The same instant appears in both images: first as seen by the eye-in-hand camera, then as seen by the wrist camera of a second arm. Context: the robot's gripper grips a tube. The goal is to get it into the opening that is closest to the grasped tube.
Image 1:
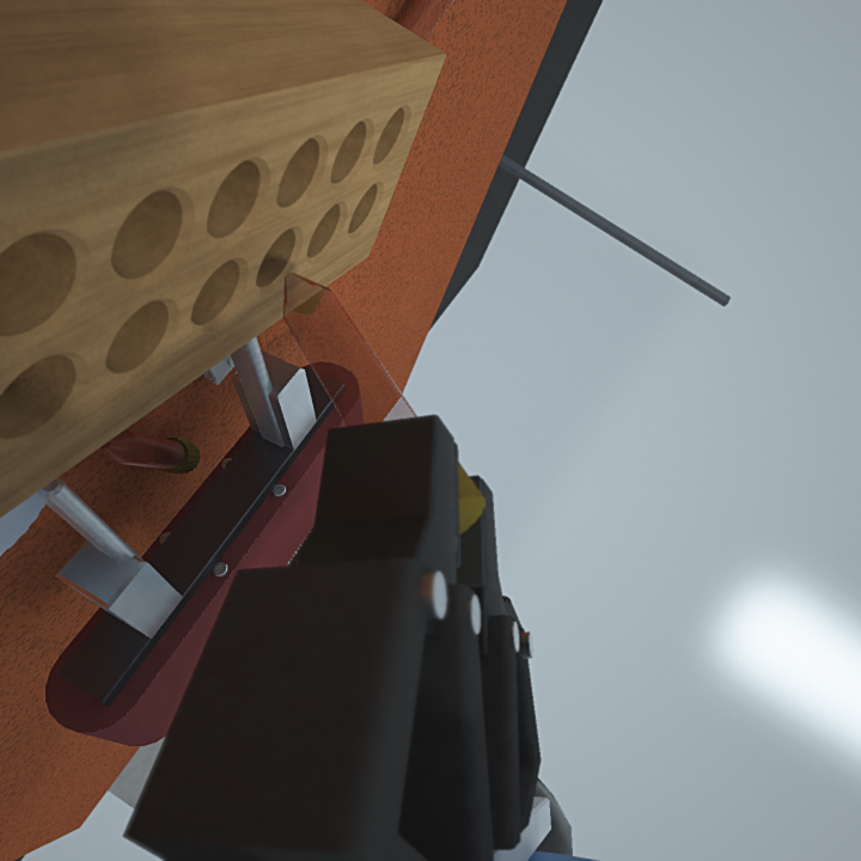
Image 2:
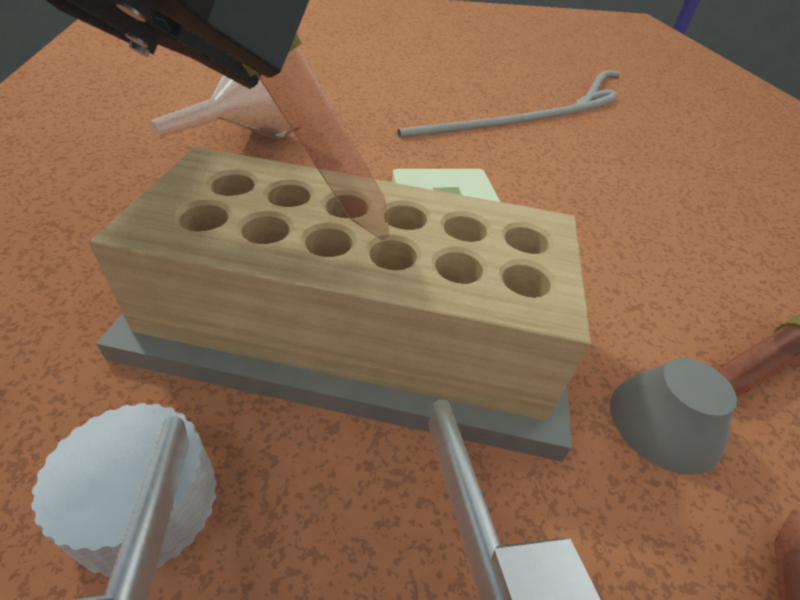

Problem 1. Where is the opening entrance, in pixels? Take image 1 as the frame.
[280, 261]

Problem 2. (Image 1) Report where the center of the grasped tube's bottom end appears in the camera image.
[290, 278]

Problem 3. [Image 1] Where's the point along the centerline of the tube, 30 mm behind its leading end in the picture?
[354, 378]

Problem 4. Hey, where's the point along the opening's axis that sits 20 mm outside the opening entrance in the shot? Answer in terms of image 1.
[360, 313]

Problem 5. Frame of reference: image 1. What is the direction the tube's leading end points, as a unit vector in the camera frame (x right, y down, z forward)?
[-0.49, -0.72, 0.49]

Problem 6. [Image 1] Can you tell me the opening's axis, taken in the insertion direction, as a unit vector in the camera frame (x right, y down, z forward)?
[-0.84, -0.54, 0.04]

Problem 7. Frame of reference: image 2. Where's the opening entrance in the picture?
[393, 251]

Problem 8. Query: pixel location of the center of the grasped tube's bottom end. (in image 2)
[385, 237]

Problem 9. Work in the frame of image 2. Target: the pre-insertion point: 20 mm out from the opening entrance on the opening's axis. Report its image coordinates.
[399, 190]

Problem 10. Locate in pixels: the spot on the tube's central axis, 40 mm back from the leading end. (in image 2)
[302, 102]

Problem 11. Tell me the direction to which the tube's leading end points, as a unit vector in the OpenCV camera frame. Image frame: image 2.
[0.47, 0.73, 0.50]

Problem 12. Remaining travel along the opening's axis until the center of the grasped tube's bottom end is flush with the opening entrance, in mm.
5 mm

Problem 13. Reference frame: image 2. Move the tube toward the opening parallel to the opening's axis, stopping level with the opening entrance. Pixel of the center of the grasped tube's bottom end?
[384, 249]

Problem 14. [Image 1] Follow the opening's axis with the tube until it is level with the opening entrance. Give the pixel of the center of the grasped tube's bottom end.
[272, 266]

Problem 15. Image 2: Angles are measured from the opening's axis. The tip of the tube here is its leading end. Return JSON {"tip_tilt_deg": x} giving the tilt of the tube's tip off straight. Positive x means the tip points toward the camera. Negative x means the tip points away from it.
{"tip_tilt_deg": 9.8}

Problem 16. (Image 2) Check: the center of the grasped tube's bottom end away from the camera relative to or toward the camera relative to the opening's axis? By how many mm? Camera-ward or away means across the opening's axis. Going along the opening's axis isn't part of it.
0 mm

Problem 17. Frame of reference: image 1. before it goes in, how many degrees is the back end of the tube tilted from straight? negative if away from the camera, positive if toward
+30.8°

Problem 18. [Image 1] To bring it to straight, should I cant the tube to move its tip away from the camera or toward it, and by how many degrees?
Tip toward the camera, 30.8°

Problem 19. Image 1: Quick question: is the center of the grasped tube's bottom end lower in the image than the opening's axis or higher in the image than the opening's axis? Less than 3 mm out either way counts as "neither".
neither

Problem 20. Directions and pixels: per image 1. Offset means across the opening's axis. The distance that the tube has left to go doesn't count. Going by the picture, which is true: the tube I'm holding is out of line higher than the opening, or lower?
lower
